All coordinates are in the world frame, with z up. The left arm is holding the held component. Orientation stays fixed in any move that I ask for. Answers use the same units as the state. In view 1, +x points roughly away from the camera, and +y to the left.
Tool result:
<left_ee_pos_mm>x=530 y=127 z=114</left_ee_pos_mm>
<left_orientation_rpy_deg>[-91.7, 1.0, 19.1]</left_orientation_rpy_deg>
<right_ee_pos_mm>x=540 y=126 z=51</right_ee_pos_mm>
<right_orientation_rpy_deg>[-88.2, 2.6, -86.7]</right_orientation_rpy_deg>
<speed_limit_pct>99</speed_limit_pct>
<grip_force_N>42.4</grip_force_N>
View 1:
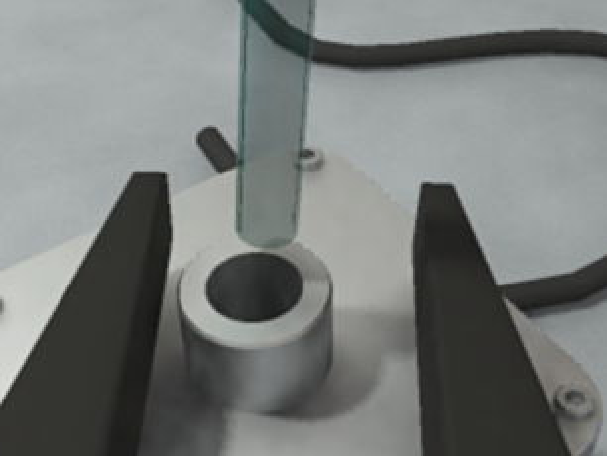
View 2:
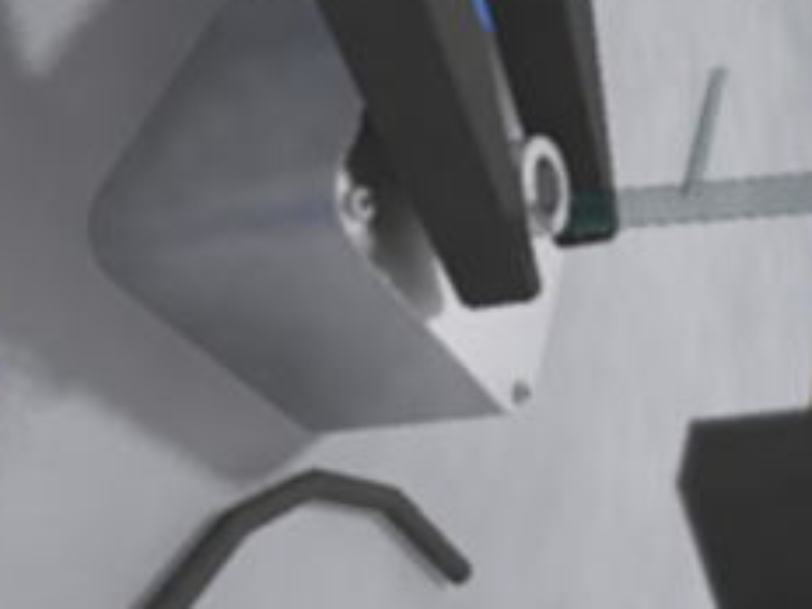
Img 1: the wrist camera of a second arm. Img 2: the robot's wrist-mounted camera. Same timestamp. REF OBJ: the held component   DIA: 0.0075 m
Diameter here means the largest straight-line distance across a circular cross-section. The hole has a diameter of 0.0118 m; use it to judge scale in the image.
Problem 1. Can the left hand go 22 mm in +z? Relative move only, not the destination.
x=0 y=0 z=22
